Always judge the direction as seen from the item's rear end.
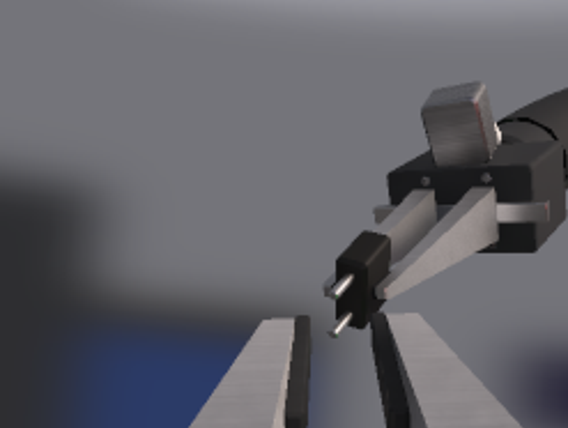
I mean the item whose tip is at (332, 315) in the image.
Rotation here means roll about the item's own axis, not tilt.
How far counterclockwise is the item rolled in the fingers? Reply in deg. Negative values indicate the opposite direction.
15
